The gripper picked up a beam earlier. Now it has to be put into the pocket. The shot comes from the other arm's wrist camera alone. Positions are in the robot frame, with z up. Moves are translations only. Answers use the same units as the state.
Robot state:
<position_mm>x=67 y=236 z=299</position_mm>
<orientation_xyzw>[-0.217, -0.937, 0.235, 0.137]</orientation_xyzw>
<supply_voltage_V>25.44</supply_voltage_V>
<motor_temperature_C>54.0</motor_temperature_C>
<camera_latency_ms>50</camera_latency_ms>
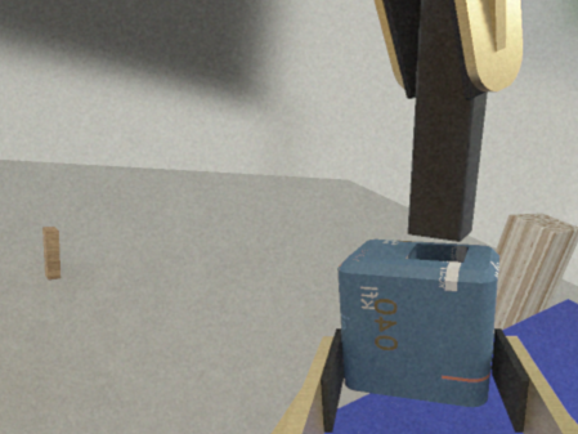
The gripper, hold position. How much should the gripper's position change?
x=0 y=0 z=0
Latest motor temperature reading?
54.0 C
